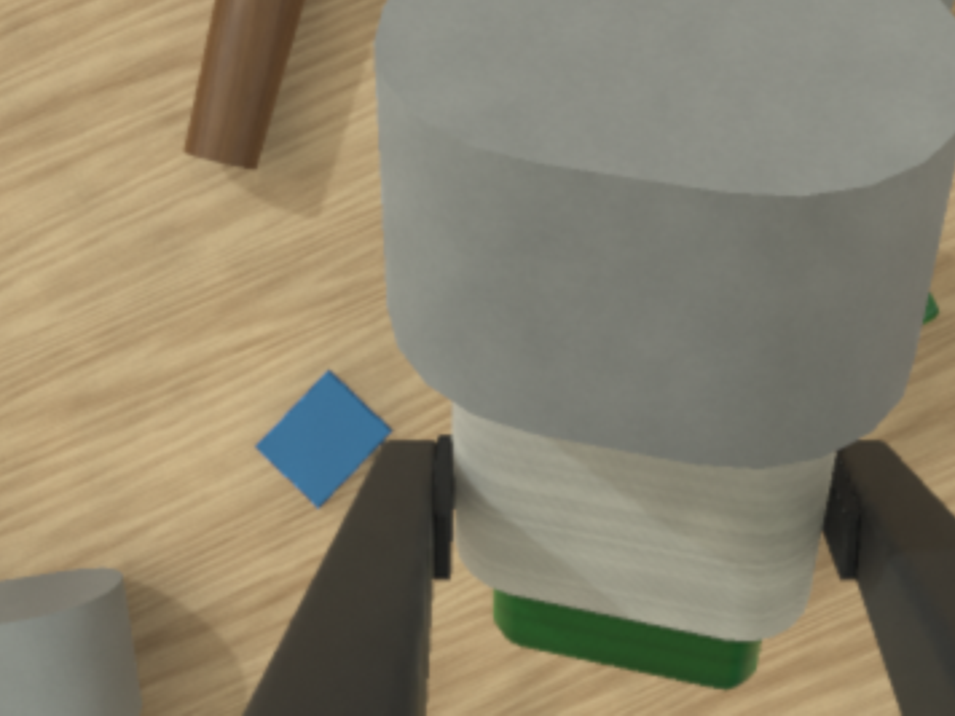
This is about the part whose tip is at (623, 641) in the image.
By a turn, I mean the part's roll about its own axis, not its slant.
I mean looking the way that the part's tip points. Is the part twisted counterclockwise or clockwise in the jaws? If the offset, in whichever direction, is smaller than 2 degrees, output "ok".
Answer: Clockwise
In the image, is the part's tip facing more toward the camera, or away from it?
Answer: Away
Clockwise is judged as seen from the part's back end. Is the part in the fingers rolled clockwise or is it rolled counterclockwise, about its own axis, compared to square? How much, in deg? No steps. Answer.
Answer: 14 degrees clockwise
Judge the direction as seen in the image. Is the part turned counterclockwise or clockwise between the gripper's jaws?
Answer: Clockwise
